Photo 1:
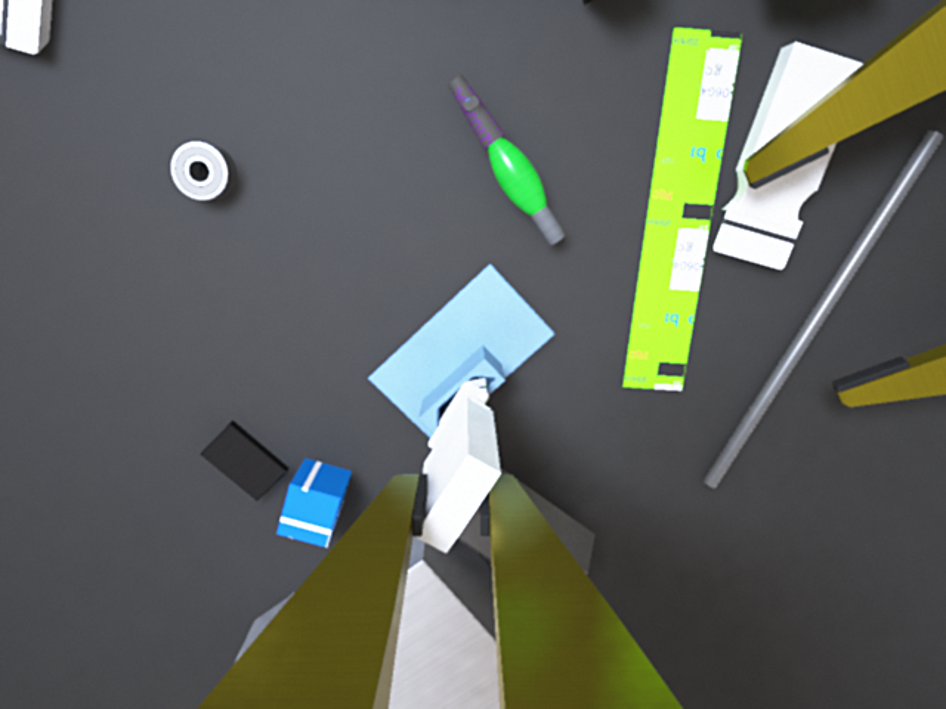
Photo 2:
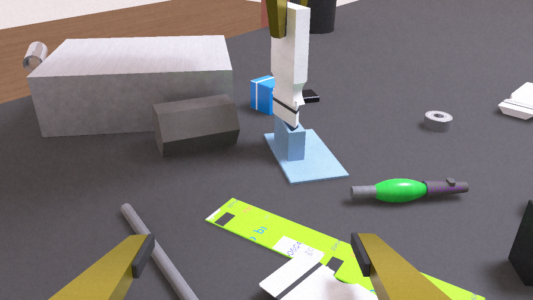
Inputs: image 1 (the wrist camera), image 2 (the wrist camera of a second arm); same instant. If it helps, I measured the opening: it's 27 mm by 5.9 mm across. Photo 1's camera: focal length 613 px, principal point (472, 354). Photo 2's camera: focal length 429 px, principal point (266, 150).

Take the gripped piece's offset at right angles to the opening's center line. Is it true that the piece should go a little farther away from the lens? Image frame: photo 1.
No

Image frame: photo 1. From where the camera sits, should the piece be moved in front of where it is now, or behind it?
in front

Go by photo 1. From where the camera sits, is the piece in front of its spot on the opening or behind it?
behind

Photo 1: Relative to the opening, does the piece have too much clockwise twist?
No.

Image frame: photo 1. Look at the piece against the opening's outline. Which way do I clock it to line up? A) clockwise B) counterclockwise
A

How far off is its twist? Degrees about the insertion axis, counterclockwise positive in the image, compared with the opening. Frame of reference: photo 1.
+16

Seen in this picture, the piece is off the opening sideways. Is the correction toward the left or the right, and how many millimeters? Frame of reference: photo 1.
Toward the right, 1 mm
